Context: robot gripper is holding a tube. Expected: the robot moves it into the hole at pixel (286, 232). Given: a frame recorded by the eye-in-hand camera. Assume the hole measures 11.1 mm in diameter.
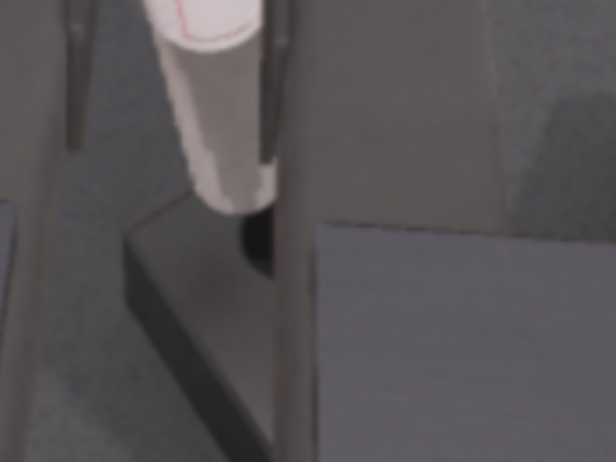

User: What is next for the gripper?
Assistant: Tilt the tube's rear end 6° right, pivoting on its tip. Move the tube 8 mm right. Then guide it straight in.

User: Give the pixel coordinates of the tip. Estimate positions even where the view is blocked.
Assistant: [238, 170]

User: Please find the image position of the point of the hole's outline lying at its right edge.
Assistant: [331, 232]

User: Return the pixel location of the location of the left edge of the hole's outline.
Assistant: [241, 232]

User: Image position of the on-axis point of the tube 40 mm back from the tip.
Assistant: [215, 33]

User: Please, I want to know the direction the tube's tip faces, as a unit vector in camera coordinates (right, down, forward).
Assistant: [0.08, 0.37, 0.93]

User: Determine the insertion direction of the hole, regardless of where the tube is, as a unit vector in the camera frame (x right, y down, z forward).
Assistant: [-0.02, 0.34, 0.94]

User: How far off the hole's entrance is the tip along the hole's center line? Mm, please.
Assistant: Unclear from nearly end-on: about 25 to 46 mm. A look from the side would settle it.

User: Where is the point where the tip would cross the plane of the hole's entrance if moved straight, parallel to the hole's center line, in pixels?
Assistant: [224, 231]
